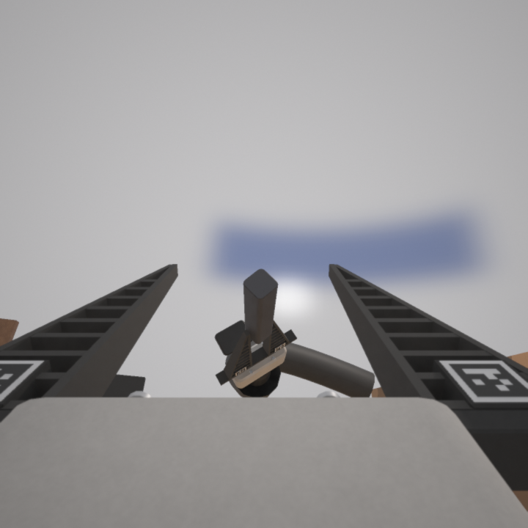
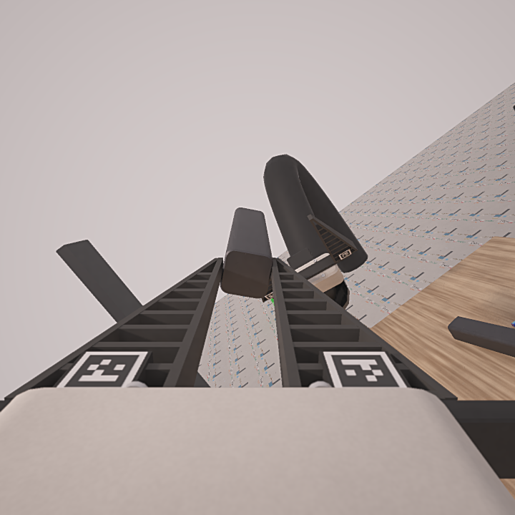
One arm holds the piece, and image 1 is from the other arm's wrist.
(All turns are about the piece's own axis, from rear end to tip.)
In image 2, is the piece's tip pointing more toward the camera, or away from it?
away

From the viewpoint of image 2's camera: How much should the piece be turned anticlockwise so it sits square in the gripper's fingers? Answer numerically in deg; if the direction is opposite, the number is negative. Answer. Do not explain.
11

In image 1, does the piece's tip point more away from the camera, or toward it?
toward

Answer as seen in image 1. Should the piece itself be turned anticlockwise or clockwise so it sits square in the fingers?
clockwise

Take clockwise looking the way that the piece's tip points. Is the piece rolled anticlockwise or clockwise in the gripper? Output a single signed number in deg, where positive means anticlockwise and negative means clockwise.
-11

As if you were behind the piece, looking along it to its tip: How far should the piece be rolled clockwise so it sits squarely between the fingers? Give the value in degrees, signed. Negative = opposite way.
-11
